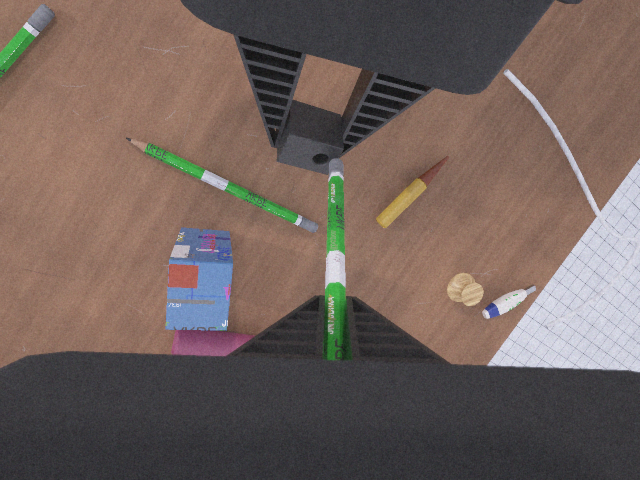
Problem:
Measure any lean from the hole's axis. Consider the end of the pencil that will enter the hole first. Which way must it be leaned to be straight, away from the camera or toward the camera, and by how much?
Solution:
Toward the camera, 16.4°

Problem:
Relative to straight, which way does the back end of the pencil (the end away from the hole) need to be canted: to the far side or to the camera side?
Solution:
Far side

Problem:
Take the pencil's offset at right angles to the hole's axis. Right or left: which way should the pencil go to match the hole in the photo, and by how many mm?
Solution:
Left, 8.4 mm

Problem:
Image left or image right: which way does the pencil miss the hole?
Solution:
Image right

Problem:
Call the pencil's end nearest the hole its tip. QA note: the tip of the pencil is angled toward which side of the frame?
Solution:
Right

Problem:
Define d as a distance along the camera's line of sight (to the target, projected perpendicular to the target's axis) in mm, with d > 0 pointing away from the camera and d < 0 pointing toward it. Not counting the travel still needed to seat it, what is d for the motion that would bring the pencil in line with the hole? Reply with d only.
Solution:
-2.1

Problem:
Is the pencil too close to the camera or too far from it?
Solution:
Too far
